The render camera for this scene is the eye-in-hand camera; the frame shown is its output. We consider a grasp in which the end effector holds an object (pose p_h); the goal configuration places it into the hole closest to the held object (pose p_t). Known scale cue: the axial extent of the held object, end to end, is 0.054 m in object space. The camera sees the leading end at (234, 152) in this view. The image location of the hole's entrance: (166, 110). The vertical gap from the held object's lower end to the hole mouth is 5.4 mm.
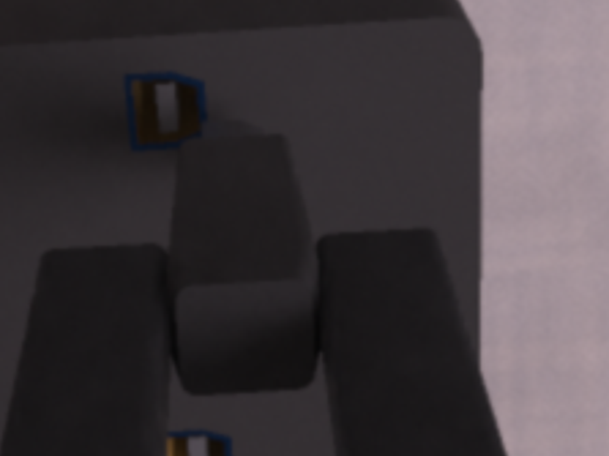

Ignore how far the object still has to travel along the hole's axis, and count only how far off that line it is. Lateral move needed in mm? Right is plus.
-8.2 mm
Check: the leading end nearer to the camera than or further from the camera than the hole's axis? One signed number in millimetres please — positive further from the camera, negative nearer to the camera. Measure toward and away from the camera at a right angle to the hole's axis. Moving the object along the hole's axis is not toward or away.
2.8
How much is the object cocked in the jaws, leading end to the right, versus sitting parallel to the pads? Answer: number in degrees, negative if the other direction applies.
0
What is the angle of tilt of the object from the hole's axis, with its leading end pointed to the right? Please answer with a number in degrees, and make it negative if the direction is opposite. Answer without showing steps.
0
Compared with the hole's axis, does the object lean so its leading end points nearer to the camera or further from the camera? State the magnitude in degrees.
further, 11°
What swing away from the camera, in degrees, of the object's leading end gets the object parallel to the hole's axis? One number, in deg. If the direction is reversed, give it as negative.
-11
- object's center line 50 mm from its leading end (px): (245, 319)
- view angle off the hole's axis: 25°
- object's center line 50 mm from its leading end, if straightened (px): (246, 428)
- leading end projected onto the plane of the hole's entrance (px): (233, 132)
